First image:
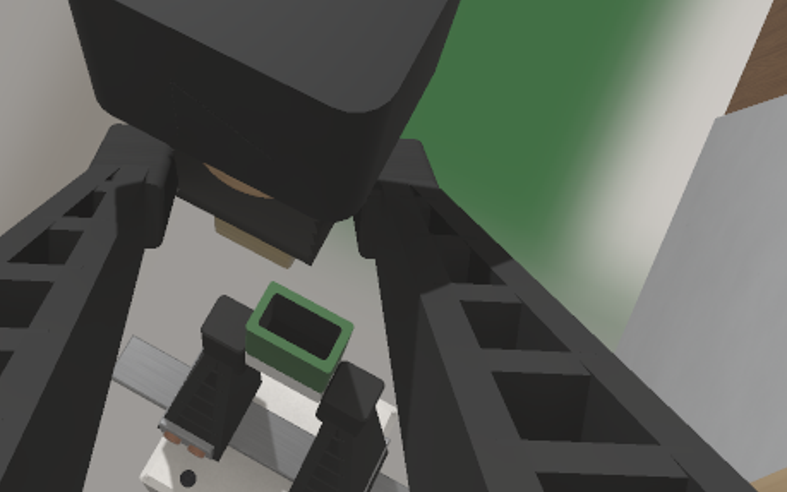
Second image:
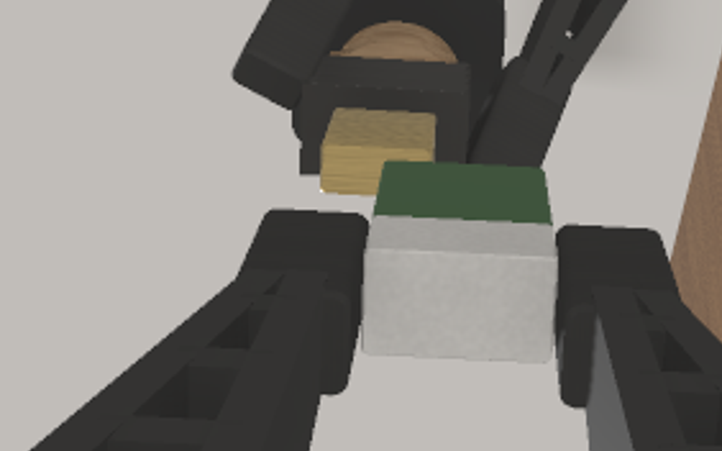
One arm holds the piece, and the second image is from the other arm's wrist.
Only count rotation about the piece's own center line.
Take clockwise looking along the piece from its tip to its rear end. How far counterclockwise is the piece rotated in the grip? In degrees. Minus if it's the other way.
25.8
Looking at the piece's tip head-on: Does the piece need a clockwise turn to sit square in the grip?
yes
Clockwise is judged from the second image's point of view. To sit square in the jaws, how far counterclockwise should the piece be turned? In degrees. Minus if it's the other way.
-25.8
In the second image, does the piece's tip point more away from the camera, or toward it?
toward
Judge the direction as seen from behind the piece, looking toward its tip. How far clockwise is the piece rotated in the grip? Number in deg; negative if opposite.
25.8
